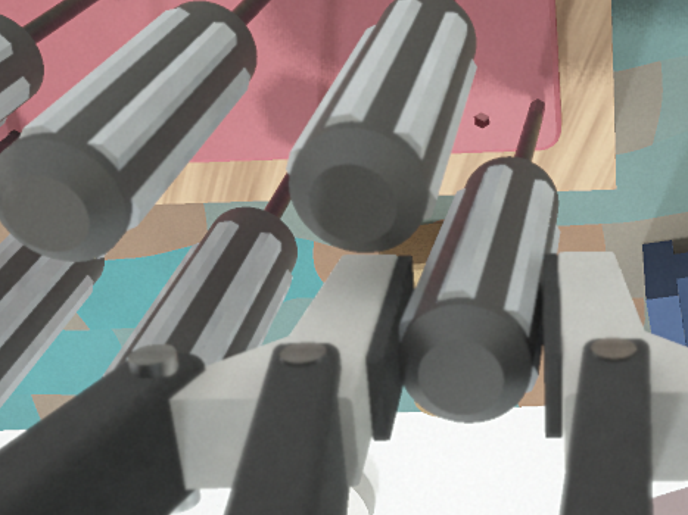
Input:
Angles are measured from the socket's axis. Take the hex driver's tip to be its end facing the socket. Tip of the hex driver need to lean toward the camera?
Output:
Yes
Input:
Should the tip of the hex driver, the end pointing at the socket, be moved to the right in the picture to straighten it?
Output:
No
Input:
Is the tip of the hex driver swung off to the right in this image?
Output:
Yes.
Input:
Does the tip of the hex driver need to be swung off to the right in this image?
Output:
No.
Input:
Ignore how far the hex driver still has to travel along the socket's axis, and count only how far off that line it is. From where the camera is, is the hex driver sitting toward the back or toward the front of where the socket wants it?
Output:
front
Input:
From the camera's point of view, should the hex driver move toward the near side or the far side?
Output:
Toward the far side.
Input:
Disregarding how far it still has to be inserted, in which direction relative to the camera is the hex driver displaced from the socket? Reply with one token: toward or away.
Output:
toward
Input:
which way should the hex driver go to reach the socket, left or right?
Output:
left
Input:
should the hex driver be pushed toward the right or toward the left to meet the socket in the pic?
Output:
toward the left
